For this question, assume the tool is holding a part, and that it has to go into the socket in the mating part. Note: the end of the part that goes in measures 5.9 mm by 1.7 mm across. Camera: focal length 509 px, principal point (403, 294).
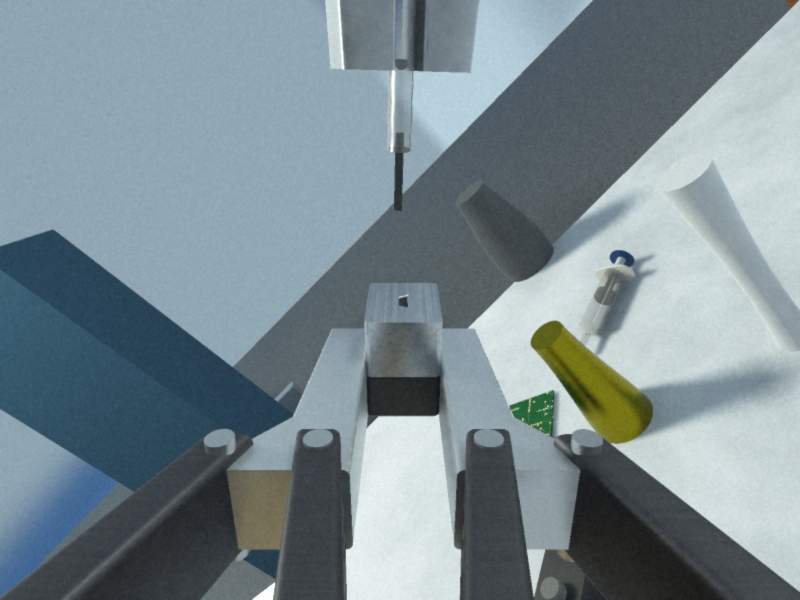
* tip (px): (397, 207)
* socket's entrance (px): (403, 300)
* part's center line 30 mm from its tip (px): (401, 51)
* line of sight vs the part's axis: 76°
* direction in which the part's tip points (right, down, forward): [-0.03, 0.91, 0.41]
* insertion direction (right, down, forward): [0.00, 0.91, 0.41]
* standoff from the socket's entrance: 20.0 mm
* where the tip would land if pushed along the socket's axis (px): (398, 294)
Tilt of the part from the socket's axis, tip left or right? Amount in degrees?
left, 2°
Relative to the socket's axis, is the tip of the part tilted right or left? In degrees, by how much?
left, 2°
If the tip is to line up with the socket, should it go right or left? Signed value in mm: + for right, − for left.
+1.1
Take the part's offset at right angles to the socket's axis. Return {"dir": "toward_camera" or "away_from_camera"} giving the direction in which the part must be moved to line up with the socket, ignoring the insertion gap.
{"dir": "toward_camera"}
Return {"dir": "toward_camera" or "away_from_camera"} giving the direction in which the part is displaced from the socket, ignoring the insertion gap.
{"dir": "away_from_camera"}
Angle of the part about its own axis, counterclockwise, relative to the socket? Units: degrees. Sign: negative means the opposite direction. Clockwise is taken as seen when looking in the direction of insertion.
+1
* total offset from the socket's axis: 4.0 mm
